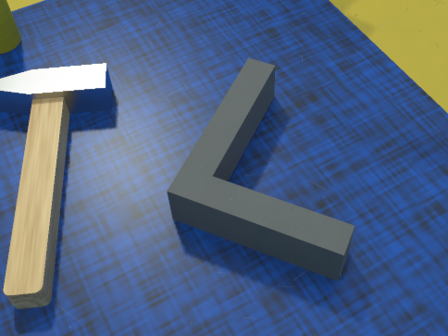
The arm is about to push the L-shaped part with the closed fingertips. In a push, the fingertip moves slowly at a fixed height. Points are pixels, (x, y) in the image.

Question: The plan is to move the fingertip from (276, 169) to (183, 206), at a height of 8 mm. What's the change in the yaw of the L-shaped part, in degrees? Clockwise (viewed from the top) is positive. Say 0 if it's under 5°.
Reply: 9
